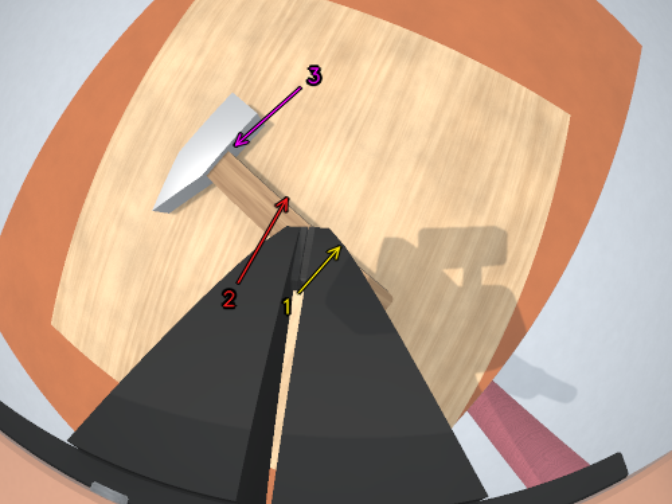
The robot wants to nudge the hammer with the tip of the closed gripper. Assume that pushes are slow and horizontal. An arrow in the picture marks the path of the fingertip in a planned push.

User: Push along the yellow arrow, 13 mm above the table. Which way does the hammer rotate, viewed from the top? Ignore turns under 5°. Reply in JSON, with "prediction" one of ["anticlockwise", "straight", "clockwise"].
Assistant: {"prediction": "anticlockwise"}
